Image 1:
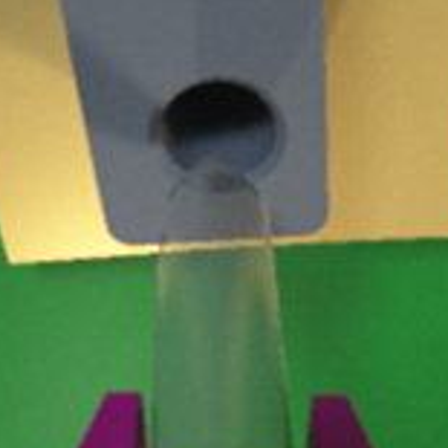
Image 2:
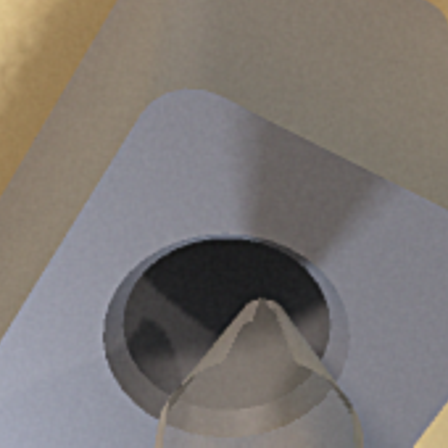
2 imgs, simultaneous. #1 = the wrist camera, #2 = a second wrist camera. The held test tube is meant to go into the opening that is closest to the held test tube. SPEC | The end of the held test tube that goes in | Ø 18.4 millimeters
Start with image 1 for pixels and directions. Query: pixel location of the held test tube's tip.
[212, 165]
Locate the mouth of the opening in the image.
[217, 136]
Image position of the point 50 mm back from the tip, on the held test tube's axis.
[218, 354]
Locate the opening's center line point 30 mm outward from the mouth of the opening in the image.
[214, 234]
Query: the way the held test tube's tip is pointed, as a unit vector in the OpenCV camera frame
[-0.04, -0.73, 0.68]
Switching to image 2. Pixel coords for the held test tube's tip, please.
[263, 318]
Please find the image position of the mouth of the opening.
[226, 338]
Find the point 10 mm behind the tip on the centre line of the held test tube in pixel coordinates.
[261, 390]
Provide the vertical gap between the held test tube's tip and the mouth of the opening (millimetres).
2 mm
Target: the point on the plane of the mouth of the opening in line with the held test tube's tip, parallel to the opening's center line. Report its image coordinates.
[263, 307]
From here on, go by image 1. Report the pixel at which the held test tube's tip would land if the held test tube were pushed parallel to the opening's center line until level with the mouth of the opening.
[212, 160]
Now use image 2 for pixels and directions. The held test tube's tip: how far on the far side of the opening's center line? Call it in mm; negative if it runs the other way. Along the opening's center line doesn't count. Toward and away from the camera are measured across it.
-4
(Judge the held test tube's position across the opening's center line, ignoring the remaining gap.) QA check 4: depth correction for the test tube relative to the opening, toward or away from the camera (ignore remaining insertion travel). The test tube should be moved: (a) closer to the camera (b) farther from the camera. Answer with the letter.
b
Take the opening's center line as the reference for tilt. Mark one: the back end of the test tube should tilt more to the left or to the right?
right
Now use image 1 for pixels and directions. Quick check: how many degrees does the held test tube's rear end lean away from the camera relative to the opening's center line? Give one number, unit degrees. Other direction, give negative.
0
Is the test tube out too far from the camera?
Yes
